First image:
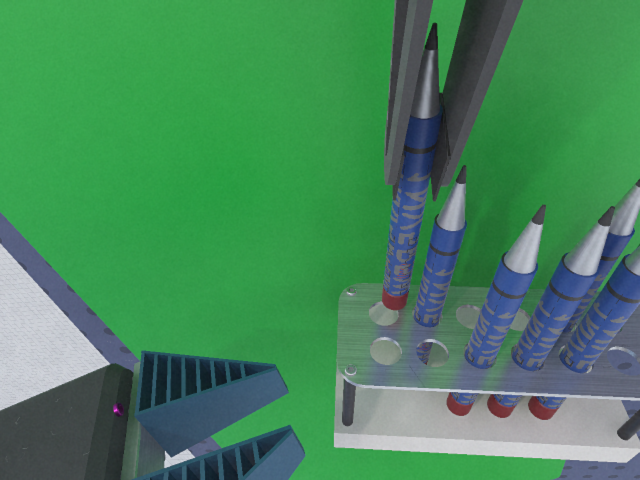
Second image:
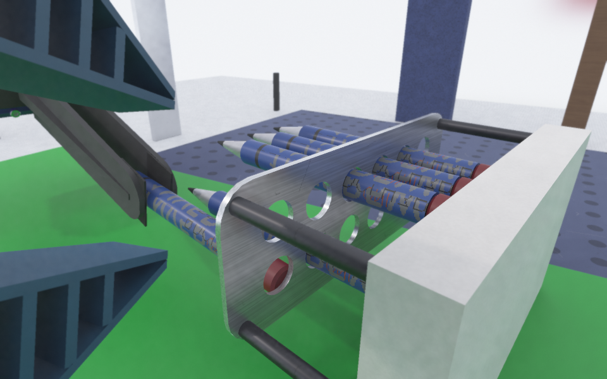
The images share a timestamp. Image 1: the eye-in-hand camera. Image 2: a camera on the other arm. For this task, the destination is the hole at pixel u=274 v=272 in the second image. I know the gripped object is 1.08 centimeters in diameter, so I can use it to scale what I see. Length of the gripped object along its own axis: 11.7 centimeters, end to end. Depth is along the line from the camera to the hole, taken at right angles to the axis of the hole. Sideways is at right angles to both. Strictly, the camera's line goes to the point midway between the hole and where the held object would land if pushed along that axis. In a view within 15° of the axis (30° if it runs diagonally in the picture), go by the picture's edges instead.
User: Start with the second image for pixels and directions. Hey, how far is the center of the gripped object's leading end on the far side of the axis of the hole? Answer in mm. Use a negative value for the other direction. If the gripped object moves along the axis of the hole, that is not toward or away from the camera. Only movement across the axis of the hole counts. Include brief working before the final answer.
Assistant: The second image: leading end at (284,281), hole at (274,272)
The first image: leading end at (394,300), hole at (383,313)
Let g be the gap along the axis, d the offset away from the second image's camera, and s the offset downward in the second image
s ≈ 0.9 mm
In the second image it looks -4.2 mm out along the axis: 0.81 g - 0.59 d = -4.2
In the first image it looks 5.9 mm out along the axis: 0.61 g + 0.66 d + 0.45 s = 5.9
Solving: g = 0.5 mm, d = 7.8 mm
Answer: 7.8
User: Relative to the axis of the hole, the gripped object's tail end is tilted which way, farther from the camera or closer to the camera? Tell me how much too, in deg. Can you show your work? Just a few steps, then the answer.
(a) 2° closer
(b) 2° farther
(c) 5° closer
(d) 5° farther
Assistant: Leading end at (284,281)
50 mm back along its center line: (190,219)
If it were straight, that would be at (194,229)
The difference has a component of 8.6 px closer to the camera
At about 1.98 px/mm, that's 8.6 / 1.98 = 4.3 mm
Its tail end leans asin(4.3 / 50) = 5° that way, so its leading end points farther from the camera
Answer: c
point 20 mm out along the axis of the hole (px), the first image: (388,282)
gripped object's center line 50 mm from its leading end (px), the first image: (405,221)
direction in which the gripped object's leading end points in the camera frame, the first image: [0.04, 0.66, 0.75]
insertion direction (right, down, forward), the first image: [0.01, 0.72, 0.69]
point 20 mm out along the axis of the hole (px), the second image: (232,248)
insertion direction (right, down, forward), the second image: [0.75, 0.27, -0.61]
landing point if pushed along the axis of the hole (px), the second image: (285,282)
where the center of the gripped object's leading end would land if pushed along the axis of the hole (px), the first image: (394,301)
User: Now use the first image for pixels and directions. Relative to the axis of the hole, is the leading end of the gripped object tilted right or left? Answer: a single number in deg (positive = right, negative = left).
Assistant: 1
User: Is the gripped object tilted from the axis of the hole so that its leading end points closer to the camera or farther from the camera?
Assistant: farther
